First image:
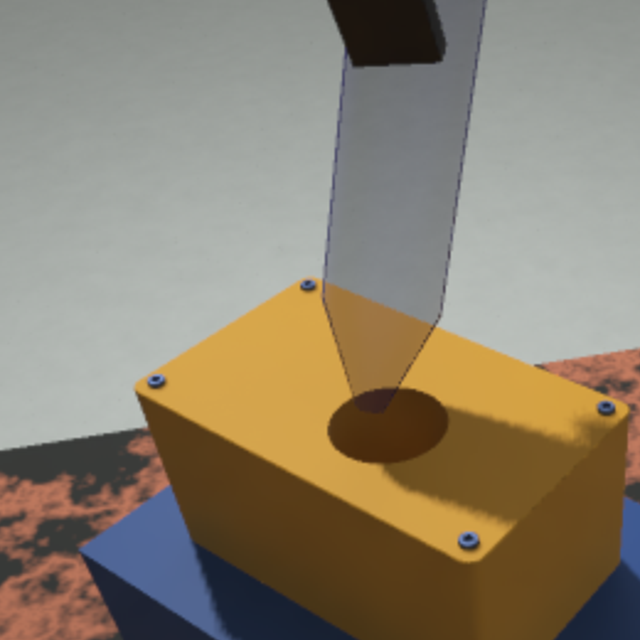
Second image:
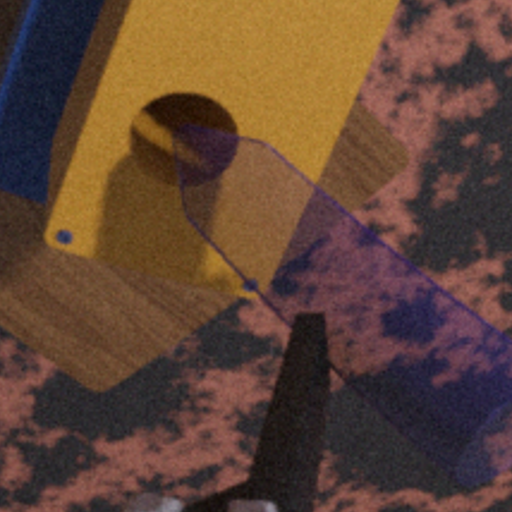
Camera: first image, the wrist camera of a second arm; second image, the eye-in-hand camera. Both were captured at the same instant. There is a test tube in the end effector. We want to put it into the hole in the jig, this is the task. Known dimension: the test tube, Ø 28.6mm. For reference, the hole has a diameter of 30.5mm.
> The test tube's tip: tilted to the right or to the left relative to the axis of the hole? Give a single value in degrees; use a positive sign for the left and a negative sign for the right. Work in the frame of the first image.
15
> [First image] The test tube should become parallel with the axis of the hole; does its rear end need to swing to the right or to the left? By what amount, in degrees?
left, 15°
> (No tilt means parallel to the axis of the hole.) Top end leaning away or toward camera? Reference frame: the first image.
away
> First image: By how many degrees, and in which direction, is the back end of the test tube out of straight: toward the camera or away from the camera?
19°, away from the camera
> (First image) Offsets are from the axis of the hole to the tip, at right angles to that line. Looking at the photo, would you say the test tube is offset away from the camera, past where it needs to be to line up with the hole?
Yes
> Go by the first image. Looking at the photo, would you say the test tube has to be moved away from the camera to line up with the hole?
No
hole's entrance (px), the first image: (388, 424)
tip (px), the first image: (370, 408)
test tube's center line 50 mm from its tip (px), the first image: (394, 200)
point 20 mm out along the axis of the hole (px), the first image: (378, 358)
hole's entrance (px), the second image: (183, 140)
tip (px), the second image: (183, 135)
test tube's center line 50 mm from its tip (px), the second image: (289, 240)
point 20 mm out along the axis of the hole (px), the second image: (190, 177)
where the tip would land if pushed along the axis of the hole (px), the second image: (181, 127)
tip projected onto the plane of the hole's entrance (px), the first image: (372, 422)
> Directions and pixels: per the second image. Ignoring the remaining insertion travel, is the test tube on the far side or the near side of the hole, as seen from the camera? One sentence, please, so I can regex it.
It is on the near side.
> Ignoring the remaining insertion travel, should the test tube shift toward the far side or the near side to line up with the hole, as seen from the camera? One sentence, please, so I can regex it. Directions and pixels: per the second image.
It should shift toward the far side.
